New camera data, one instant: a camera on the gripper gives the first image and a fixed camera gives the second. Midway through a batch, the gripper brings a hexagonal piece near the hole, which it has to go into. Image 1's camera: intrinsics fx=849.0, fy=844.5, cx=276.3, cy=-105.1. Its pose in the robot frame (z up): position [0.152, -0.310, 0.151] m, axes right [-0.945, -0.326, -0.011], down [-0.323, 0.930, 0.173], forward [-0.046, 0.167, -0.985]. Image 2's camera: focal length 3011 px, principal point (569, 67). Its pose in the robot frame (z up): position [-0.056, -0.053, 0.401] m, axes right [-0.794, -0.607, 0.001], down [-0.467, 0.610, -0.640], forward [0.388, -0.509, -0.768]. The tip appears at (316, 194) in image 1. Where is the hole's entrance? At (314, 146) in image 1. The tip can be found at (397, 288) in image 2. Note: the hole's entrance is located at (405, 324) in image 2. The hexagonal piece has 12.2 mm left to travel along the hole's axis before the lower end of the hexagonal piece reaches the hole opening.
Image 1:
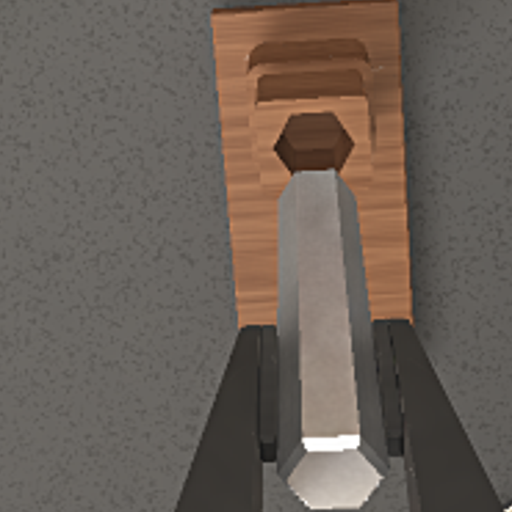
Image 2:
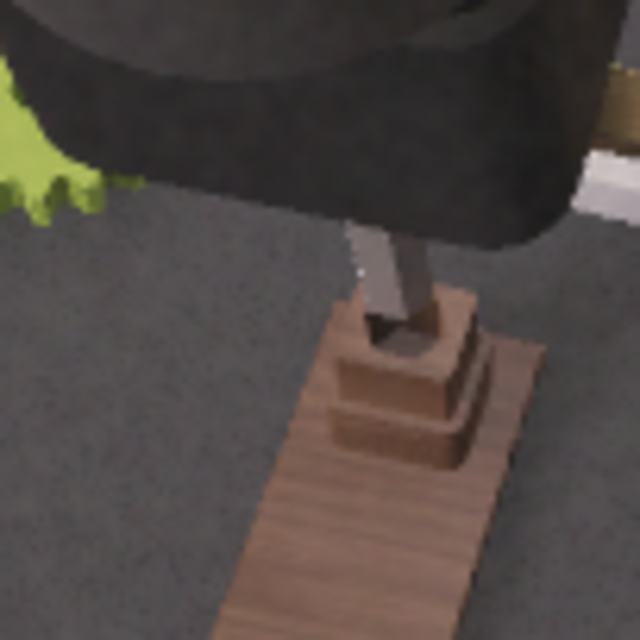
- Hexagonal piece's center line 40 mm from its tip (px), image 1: (331, 442)
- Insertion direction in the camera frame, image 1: [0.01, -0.17, 0.98]
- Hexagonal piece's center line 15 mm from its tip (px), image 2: (388, 243)
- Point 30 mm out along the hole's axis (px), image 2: (397, 207)
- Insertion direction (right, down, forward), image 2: [0.00, 0.64, 0.77]
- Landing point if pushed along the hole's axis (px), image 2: (401, 334)
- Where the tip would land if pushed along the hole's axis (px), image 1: (313, 157)
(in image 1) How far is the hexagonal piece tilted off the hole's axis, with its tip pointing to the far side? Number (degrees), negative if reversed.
-10.1
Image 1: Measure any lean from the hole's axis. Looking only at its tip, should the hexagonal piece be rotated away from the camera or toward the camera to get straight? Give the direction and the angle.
Away from the camera, 10.1°
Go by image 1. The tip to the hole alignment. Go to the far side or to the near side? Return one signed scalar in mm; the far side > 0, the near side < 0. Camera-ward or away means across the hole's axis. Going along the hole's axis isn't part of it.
-2.0
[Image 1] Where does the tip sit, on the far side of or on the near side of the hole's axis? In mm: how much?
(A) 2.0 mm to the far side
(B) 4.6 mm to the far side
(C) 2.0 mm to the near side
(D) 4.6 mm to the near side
A
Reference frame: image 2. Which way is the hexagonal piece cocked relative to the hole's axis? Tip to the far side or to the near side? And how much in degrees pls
Far side, 9.4°
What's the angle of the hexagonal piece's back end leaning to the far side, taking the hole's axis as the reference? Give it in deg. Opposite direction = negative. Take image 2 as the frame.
-9.4
